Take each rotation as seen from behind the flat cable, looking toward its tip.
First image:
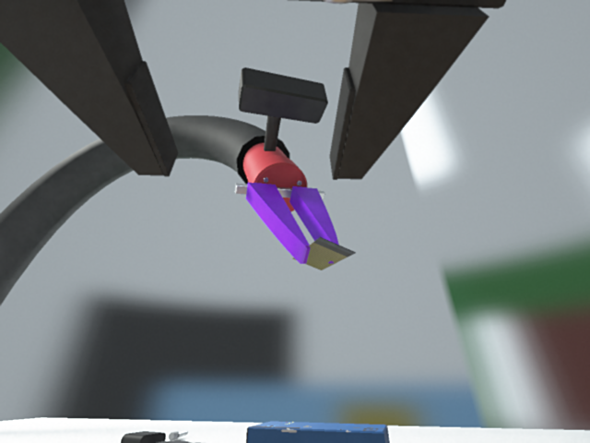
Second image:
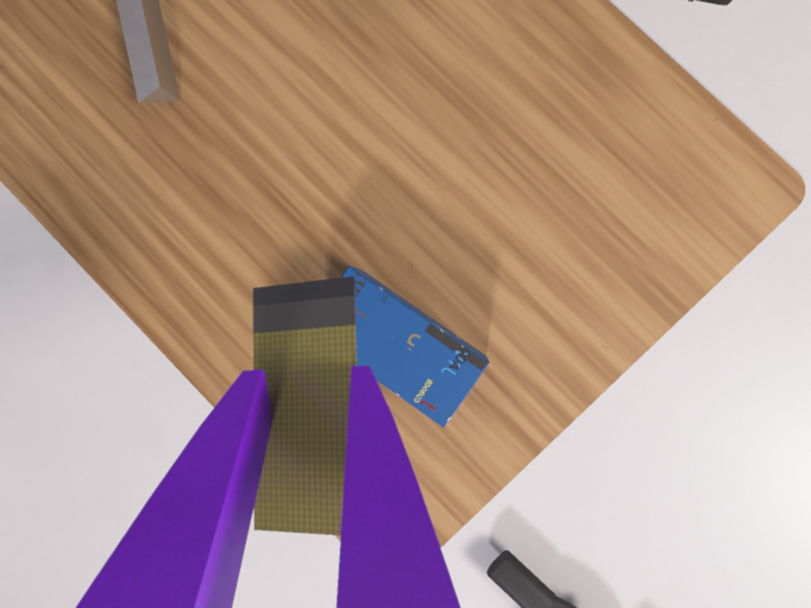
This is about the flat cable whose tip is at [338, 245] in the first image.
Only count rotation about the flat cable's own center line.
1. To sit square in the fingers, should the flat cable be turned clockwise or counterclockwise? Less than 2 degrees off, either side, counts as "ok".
clockwise
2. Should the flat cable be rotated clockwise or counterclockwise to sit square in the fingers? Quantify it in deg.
22.3 degrees clockwise
